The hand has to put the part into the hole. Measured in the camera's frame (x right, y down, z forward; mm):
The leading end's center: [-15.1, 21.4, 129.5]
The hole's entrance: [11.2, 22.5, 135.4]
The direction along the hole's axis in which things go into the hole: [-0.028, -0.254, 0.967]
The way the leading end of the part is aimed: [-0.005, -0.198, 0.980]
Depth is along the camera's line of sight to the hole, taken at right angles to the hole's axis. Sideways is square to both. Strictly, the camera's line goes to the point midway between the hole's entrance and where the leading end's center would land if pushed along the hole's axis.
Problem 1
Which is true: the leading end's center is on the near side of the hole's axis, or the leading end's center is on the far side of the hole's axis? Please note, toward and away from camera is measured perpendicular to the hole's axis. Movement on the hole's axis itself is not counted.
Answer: Near side
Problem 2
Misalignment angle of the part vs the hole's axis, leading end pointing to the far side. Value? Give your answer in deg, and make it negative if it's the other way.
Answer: 3
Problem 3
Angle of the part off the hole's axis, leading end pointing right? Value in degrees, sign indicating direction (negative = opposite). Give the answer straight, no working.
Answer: 1
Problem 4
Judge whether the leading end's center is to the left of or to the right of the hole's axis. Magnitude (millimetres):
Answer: 26.4 mm left
